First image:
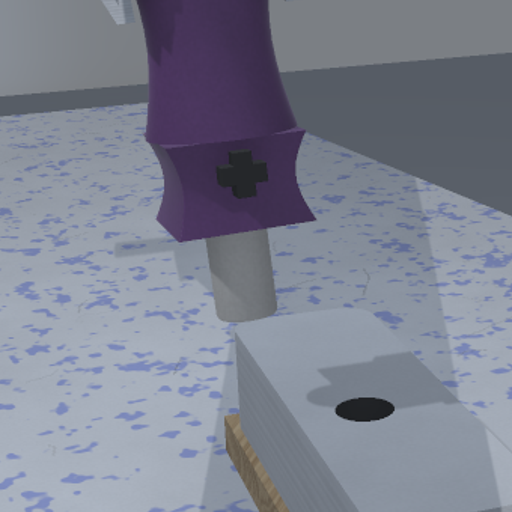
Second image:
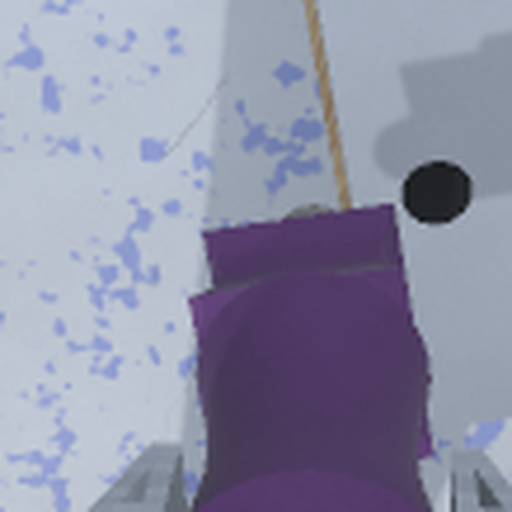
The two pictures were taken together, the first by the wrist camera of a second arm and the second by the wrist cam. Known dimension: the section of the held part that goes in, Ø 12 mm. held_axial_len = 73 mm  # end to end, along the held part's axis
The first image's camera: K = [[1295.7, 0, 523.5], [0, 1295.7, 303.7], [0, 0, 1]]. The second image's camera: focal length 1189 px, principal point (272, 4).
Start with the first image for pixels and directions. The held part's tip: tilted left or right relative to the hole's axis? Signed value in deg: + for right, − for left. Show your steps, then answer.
Tip at (247, 313)
50 mm back along its center line: (212, 60)
If it were straight, that would be at (233, 61)
The difference has a component of 22.4 px left
At about 5.46 px/mm, that's 22.4 / 5.46 = 4.1 mm
Its rear end leans asin(4.1 / 50) = 5° that way, so its tip points right
So: 5
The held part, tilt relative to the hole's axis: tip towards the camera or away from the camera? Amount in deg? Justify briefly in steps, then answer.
If it were straight, the held part would be seen about 70° from end-on
It's seen about 75° from end-on
Its rear end leans 75 - 70 = 5° away from the camera, so its tip points towards the camera
So: Towards, 5 degrees
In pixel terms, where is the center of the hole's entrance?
(364, 409)
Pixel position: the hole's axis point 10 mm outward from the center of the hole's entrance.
(363, 364)
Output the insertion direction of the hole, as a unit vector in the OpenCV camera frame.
[-0.02, 0.94, 0.33]
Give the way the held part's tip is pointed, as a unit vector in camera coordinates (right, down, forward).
[0.07, 0.96, 0.28]
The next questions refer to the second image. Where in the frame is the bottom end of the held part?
(314, 239)
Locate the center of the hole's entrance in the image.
(436, 193)
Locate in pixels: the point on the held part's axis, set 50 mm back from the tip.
(312, 448)
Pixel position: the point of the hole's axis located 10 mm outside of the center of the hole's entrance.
(447, 224)
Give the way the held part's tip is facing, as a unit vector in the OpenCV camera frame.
[0.04, -0.27, 0.96]
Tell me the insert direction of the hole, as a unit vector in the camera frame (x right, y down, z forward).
[-0.04, -0.35, 0.94]
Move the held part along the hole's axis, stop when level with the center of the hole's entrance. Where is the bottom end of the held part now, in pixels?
(305, 172)
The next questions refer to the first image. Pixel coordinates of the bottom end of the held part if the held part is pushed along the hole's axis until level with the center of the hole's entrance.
(252, 410)
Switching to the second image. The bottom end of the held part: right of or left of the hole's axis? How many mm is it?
Left, 20.7 mm
